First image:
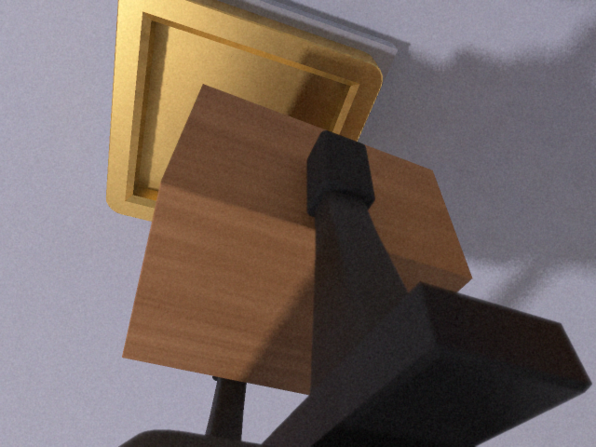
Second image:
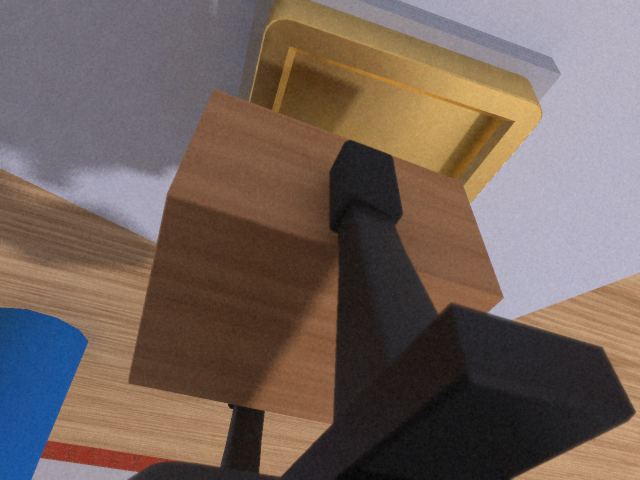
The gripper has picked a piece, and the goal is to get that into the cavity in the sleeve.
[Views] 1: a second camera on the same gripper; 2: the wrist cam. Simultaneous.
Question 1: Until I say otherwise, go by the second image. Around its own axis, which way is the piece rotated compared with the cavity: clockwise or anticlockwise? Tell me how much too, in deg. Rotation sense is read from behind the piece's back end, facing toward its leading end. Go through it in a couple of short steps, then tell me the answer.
Across its leading end, its midline runs from (187, 195) to (399, 261)
Matched to the cavity, that would run from (186, 201) to (403, 256)
So it's rolled about 4° clockwise
Answer: Clockwise, 4°
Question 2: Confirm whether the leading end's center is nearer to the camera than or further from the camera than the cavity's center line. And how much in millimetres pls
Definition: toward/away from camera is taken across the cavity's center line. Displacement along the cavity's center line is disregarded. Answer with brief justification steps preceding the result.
The second image: leading end at (300, 230), cavity at (362, 172)
The first image: leading end at (282, 215), cavity at (232, 147)
Let g be the gap along the axis, d the offset away from the second image's camera, and s the offset to the right in the second image
s ≈ -16.9 mm
In the second image it looks 14.5 mm out along the axis: 0.67 g + 0.74 d + 0.07 s = 14.5
In the first image it looks 14.2 mm out along the axis: 0.45 g - 0.85 d + 0.27 s = 14.2
Solving: g = 30.2 mm, d = -6.1 mm
Answer: Nearer, 6.1 mm
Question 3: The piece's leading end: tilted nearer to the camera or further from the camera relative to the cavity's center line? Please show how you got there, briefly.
If it were straight, the piece would be seen about 50° from end-on
It's seen about 42° from end-on
Its back end leans 50 - 42 = 8° nearer to the camera, so its leading end points further from the camera
Answer: Further
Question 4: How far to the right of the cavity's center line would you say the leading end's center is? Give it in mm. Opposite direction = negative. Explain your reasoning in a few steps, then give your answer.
Leading end at (300, 230), cavity at (362, 172)
Gap along the axis ≈ 30.3 mm
Pushed straight in, it lands at (308, 154)
Its miss has a component of 54.7 px to the left
Scale that way ≈ 3.23 px/mm
Offset = 54.7 / 3.23 = 16.9 mm
Answer: -16.9
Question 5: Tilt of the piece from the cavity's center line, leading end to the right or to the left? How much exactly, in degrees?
Left, 2°
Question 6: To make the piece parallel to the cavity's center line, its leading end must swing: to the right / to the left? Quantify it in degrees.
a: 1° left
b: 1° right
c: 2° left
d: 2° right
d
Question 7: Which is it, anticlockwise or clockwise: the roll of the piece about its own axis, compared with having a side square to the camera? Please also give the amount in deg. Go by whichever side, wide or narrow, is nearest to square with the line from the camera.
Clockwise, 17°
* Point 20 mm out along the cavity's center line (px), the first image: (224, 177)
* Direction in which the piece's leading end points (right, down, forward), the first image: [0.02, -0.68, 0.73]
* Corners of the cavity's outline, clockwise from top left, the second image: (295, 56), (504, 124), (406, 249), (250, 210)
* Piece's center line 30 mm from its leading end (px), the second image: (292, 324)
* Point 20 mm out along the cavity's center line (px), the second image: (362, 220)
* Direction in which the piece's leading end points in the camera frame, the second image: [0.02, -0.68, 0.73]
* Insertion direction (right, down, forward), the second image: [0.05, -0.77, 0.63]
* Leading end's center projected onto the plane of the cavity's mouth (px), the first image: (283, 164)
